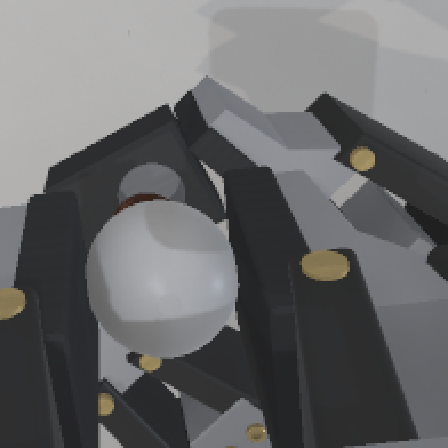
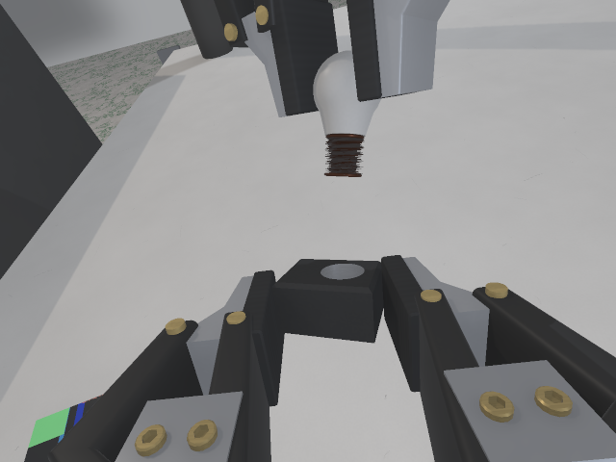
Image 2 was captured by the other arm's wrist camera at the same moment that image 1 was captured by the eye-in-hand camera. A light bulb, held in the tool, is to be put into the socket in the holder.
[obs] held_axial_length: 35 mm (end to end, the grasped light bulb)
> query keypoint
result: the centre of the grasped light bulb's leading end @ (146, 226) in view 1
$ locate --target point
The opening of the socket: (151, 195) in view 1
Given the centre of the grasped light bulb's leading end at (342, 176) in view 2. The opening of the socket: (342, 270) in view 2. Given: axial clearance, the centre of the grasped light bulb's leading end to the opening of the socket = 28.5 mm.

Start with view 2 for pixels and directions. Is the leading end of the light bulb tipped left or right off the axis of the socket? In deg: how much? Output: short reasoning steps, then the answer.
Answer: Leading end at (342, 176)
30 mm back along its center line: (348, 71)
If it were straight, that would be at (336, 69)
The difference has a component of 12.5 px right
At about 3.53 px/mm, that's 12.5 / 3.53 = 3.5 mm
Its tail end leans asin(3.5 / 30) = 7° that way, so its leading end points left
Final answer: Left, 7°
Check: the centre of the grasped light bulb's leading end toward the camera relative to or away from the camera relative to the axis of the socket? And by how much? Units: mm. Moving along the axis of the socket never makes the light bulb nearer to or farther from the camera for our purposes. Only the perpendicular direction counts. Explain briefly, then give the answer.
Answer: View 2: leading end at (342, 176), socket at (342, 270)
View 1: leading end at (146, 226), socket at (151, 195)
Let g be the gap along the axis, d the offset away from view 2's camera, and s the offset to the right in view 2
s ≈ 2.0 mm
In view 2 it looks 28.6 mm out along the axis: 0.93 g + 0.36 d = 28.6
In view 1 it looks 4.9 mm out along the axis: 0.35 g - 0.76 d - 0.55 s = 4.9
Solving: g = 28.7 mm, d = 5.3 mm
Final answer: Away, 5.3 mm
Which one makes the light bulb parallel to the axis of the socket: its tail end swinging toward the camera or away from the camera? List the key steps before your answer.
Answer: Leading end at (342, 176)
30 mm back along its center line: (348, 71)
If it were straight, that would be at (336, 69)
The difference has a component of 1.7 px away from the camera
At about 0.81 px/mm, that's 1.7 / 0.81 = 2.1 mm
Its tail end leans asin(2.1 / 30) = 4° that way, so its leading end points toward the camera
Final answer: Toward
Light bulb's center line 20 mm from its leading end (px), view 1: (157, 265)
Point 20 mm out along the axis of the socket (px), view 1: (157, 236)
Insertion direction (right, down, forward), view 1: [0.02, -0.21, 0.98]
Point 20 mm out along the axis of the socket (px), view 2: (338, 207)
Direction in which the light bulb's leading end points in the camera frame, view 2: [-0.04, 0.98, 0.18]
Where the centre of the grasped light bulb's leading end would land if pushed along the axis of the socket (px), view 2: (348, 264)
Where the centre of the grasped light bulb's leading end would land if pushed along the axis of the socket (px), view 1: (140, 170)
